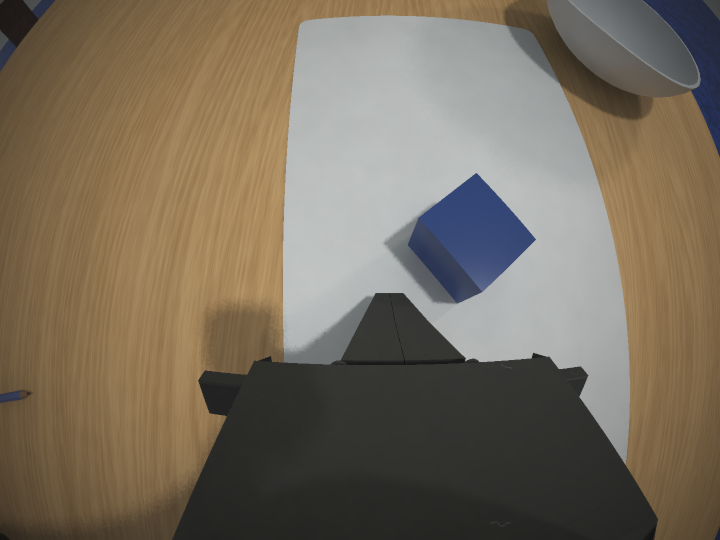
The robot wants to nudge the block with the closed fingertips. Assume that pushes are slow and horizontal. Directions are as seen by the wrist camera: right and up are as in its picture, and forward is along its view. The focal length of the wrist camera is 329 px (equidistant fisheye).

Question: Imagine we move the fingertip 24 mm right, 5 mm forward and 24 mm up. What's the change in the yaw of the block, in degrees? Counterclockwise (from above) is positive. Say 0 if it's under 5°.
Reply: -15

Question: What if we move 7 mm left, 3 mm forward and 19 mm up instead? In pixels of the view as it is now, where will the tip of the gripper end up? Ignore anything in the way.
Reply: (373, 259)

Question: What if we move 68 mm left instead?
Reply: (245, 298)

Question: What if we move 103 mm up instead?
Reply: (386, 94)

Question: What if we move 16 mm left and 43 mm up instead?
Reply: (353, 205)

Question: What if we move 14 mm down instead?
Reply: (388, 329)
